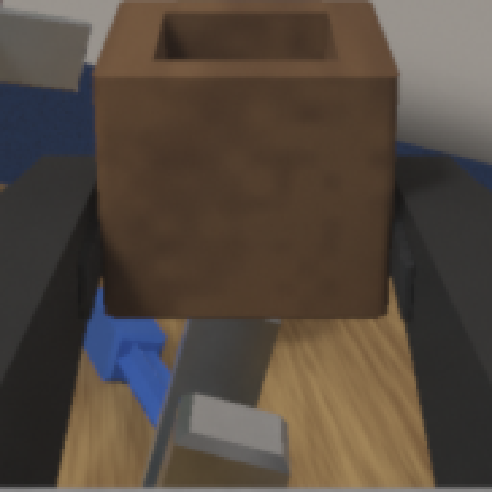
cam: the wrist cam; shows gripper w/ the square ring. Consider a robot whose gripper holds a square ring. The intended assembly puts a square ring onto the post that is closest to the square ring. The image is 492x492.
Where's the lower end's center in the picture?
(245, 256)
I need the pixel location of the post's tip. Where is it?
(236, 422)
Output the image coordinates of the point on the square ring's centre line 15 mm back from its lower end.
(245, 94)
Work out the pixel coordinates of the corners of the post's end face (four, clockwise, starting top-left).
(194, 392), (280, 415), (282, 455), (189, 431)
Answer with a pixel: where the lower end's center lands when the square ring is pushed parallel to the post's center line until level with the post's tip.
(207, 389)
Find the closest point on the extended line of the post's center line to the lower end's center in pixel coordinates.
(277, 283)
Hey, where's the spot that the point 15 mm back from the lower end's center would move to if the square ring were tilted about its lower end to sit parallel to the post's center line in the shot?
(292, 93)
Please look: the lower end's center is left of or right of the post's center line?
Left
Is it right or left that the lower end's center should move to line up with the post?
Right
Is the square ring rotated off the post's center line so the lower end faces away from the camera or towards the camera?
Away
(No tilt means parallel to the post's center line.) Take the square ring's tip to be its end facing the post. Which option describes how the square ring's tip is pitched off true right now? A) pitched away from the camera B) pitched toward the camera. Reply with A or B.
A
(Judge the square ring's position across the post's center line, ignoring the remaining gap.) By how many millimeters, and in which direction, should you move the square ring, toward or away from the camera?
5 mm toward the camera
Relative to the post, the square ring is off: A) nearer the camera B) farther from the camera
B
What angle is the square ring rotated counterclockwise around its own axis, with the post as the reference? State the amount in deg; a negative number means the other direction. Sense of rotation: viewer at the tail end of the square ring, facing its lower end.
1.7
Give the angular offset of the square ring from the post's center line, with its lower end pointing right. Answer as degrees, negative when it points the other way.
14.2
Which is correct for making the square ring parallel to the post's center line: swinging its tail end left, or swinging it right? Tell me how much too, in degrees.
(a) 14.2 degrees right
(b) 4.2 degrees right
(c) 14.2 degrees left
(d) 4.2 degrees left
a
